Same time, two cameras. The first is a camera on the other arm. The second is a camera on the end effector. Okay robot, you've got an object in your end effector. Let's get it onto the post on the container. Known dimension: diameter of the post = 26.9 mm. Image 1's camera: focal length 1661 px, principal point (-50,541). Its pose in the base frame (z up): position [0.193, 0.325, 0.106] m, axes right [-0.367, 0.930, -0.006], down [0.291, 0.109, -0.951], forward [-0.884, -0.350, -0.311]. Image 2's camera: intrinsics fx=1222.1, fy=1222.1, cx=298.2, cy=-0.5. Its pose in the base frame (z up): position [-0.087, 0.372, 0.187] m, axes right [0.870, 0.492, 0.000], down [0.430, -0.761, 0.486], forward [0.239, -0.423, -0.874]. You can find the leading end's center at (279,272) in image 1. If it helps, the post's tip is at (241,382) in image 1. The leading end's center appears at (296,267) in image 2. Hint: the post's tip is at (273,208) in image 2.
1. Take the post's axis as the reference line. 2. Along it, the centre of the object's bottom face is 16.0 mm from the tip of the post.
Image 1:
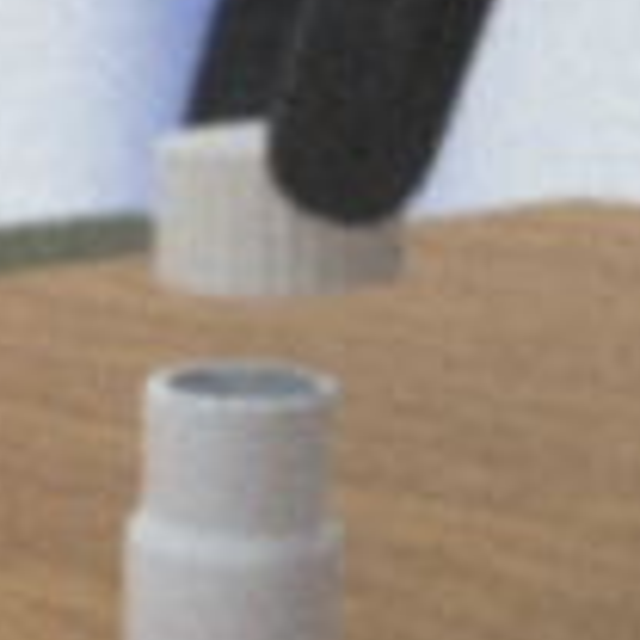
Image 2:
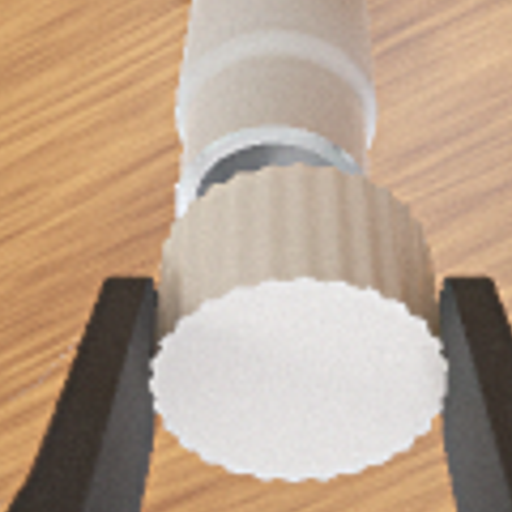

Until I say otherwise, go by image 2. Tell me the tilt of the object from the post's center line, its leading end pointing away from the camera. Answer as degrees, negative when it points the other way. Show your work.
Leading end at (296,267)
10 mm back along its center line: (297,328)
If it were straight, that would be at (296,324)
The difference has a component of 3.8 px away from the camera
At about 6.34 px/mm, that's 3.8 / 6.34 = 0.6 mm
Its tail end leans asin(0.6 / 10) = 3° that way, so its leading end points towards the camera
So: -3
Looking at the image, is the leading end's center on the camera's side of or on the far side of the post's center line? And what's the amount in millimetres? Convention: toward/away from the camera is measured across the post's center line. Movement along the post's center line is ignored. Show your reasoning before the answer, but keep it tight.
Image 2: leading end at (296,267), post at (273,208)
Image 1: leading end at (279,272), post at (241,382)
Let g be the gap along the axis, d the offset away from image 2's camera, and s the offset to the right in image 2
s ≈ 3.0 mm
In image 2 it looks 7.1 mm out along the axis: 0.63 g + 0.78 d - 0.01 s = 7.1
In image 1 it looks 15.2 mm out along the axis: 0.98 g - 0.06 d - 0.21 s = 15.2
Solving: g = 15.9 mm, d = -3.7 mm
So: camera's side, 3.7 mm
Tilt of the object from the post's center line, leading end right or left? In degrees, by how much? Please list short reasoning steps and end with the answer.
Leading end at (296,267)
10 mm back along its center line: (297,328)
If it were straight, that would be at (296,324)
The difference has a component of 1.9 px right
At about 8.52 px/mm, that's 1.9 / 8.52 = 0.2 mm
Its tail end leans asin(0.2 / 10) = 1° that way, so its leading end points left
So: left, 1°
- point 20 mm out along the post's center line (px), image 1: (248,241)
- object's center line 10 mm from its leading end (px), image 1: (280,199)
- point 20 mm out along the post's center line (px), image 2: (270,312)
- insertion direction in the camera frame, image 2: [0.00, -0.49, 0.87]
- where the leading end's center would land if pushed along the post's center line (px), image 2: (296,187)
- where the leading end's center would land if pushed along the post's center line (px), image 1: (273,386)
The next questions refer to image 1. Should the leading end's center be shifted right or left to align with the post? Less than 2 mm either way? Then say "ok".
left
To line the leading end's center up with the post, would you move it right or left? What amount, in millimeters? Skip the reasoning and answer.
left, 4.5 mm
